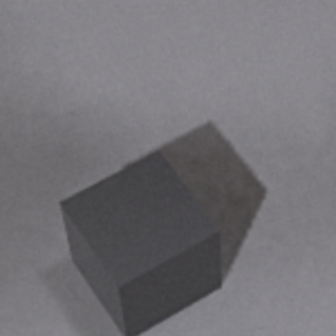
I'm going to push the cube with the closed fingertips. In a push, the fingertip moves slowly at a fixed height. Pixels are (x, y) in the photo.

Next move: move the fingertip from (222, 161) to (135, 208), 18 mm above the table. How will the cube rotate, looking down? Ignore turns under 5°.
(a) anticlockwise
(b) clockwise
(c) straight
a
